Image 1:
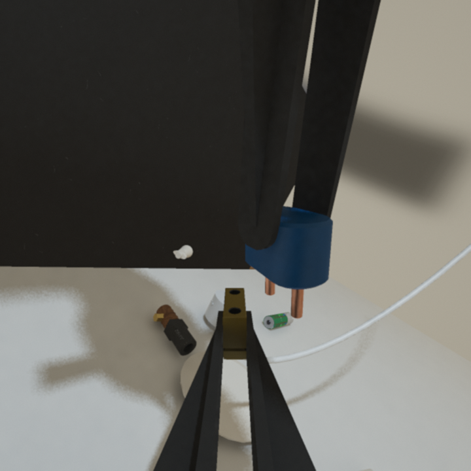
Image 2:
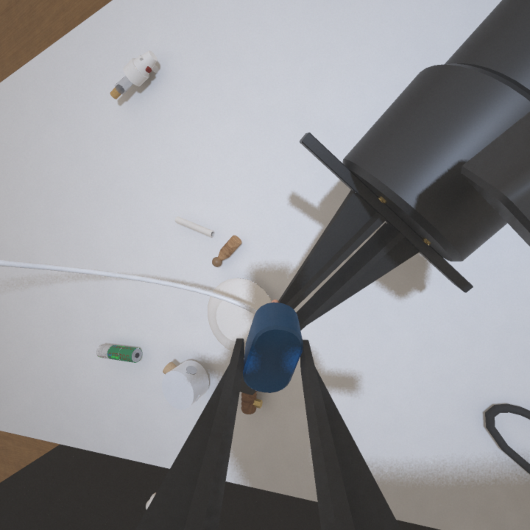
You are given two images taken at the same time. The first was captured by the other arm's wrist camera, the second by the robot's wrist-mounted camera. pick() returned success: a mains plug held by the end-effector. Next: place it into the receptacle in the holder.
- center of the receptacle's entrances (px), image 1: (234, 300)
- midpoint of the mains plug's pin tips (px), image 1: (282, 304)
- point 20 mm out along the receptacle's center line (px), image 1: (234, 263)
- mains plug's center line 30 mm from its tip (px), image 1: (284, 232)
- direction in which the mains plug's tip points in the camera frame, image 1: [0.02, 0.97, 0.26]
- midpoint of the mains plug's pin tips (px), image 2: (270, 316)
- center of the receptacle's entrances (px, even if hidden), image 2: (268, 348)
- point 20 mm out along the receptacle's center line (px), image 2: (268, 371)
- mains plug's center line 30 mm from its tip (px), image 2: (272, 351)
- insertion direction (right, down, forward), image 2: [0.02, -0.36, 0.93]
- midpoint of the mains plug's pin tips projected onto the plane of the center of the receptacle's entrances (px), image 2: (270, 305)
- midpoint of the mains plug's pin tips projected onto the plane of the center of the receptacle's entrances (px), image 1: (280, 330)

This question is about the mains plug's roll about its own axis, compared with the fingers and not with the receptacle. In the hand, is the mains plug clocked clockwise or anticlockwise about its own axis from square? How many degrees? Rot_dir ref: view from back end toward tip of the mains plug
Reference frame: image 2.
clockwise, 16°

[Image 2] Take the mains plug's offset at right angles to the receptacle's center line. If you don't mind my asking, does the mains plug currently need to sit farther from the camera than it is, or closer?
farther

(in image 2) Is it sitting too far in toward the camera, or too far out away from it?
Too far in toward the camera

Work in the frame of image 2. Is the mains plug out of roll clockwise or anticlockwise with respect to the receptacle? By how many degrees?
anticlockwise, 24°

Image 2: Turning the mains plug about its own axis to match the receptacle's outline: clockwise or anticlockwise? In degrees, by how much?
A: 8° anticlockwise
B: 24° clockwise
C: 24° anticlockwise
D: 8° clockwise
B

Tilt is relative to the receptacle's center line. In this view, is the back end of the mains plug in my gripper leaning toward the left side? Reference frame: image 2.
No

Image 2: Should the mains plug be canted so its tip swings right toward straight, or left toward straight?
Right

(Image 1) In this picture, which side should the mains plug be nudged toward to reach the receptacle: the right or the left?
It should be nudged toward the left.

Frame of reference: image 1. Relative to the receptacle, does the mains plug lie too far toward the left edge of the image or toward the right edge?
It lies too far toward the right edge.
